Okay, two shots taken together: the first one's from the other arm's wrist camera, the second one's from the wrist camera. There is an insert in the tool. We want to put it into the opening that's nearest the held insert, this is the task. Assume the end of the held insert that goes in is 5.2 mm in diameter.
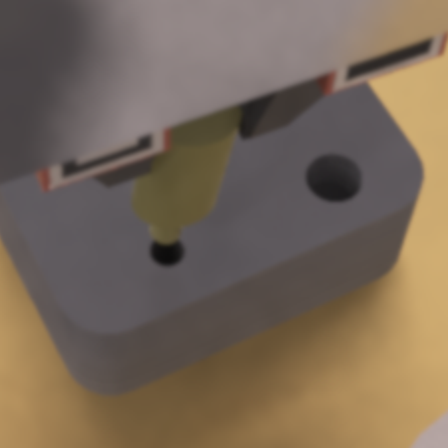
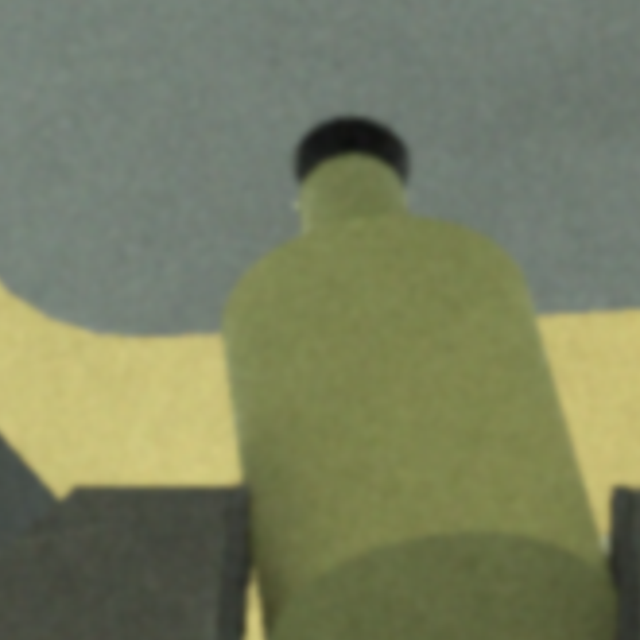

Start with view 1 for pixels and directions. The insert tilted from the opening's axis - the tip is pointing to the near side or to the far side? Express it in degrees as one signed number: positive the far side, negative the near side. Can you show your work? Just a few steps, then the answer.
If it were straight, the insert would be seen about 29° from end-on
It's seen about 34° from end-on
Its rear end leans 34 - 29 = 5° to the far side, so its tip points to the near side
=> -5

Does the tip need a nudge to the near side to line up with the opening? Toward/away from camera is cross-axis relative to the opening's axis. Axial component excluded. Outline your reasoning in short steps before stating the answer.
View 1: tip at (165, 231), opening at (167, 251)
View 2: tip at (350, 198), opening at (351, 165)
Let g be the gap along the axis, d the offset away from view 1's camera, and s the offset to the right in view 1
s ≈ -0.4 mm
In view 1 it looks 3.3 mm out along the axis: 0.47 g + 0.88 d = 3.3
In view 2 it looks 1.6 mm out along the axis: 0.56 g - 0.77 d + 0.3 s = 1.6
Solving: g = 4.7 mm, d = 1.2 mm
=> Yes
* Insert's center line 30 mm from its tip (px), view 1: (194, 121)
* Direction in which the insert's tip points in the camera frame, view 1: [-0.09, 0.57, 0.82]
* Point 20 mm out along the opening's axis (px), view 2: (340, 418)
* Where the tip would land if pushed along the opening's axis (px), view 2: (353, 144)
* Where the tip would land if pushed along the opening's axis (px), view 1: (164, 244)

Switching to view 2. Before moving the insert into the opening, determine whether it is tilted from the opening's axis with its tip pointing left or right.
Left

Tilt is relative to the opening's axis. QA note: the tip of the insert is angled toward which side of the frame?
Left

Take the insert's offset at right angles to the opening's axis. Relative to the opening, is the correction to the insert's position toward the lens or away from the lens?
Away from the lens

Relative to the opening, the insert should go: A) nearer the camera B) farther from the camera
B
